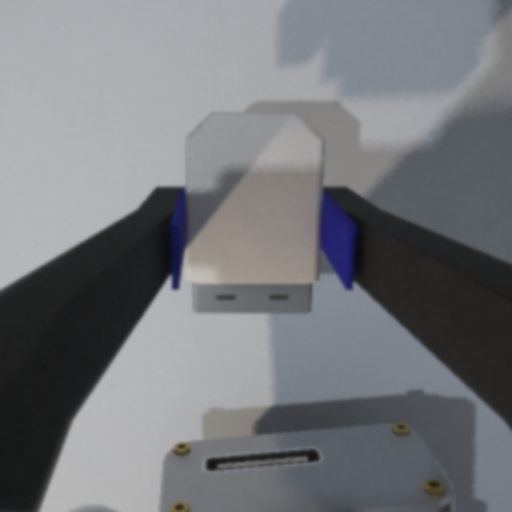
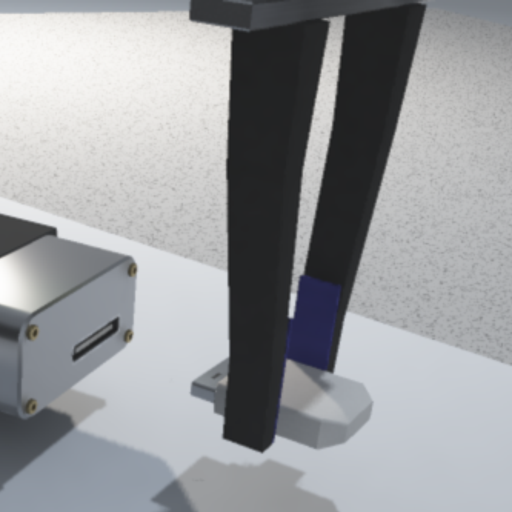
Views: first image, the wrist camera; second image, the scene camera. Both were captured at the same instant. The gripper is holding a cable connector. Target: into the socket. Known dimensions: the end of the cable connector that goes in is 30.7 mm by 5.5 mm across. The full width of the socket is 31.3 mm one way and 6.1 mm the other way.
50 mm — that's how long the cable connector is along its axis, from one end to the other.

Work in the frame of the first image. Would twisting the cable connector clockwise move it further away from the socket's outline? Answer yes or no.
Yes
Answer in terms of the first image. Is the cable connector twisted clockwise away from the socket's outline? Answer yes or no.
Yes
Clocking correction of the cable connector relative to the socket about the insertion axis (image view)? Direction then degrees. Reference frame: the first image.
CCW 2 deg
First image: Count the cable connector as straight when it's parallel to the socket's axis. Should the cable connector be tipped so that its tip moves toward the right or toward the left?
Its tip should move toward the right.
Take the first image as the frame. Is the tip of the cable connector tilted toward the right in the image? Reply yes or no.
no
